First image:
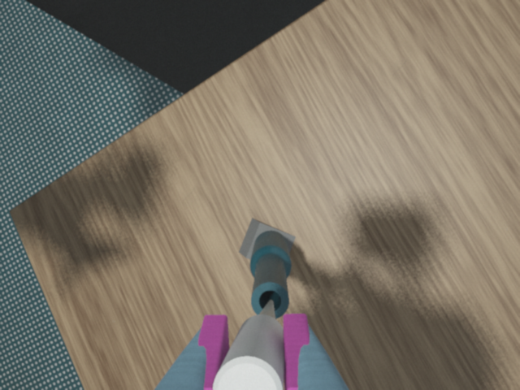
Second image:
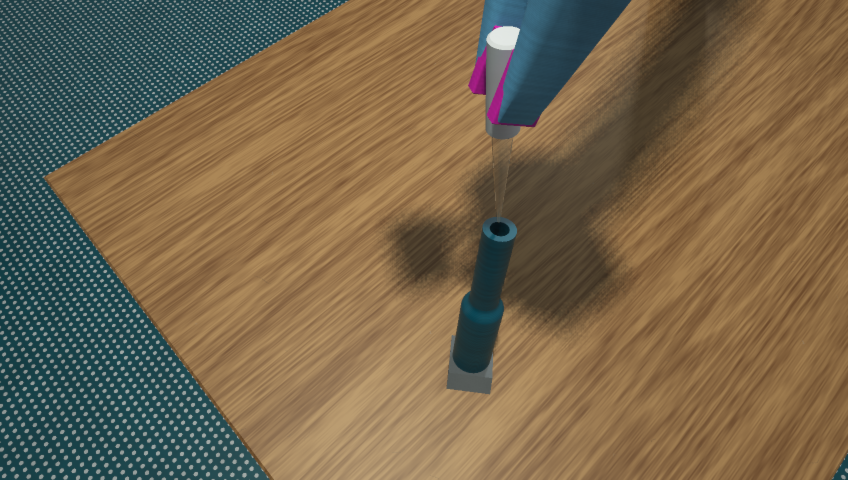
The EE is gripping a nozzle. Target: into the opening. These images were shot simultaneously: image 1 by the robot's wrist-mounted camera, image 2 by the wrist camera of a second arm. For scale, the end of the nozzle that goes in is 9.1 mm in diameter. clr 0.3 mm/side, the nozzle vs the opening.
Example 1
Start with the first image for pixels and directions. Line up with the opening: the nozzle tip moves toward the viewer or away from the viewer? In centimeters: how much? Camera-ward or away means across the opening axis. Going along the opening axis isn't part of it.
Away, 0.14 cm
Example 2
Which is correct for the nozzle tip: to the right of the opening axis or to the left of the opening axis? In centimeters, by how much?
Right, 0.04 cm
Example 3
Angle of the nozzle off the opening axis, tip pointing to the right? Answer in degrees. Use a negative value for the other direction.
3
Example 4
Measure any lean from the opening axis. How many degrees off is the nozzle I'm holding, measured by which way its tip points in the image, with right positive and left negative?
3°
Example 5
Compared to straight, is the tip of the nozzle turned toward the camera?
No
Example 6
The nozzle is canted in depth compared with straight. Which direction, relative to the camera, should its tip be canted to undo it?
Toward the camera
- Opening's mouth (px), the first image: (270, 301)
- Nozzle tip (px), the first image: (271, 302)
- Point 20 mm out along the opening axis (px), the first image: (269, 318)
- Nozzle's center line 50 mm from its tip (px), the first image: (262, 333)
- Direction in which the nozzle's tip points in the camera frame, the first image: [0.07, 0.08, 0.99]
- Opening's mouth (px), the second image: (499, 228)
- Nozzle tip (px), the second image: (498, 220)
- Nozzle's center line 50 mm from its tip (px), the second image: (502, 139)
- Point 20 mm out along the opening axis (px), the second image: (506, 198)
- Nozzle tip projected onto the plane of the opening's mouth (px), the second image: (496, 228)
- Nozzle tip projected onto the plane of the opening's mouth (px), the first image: (271, 298)
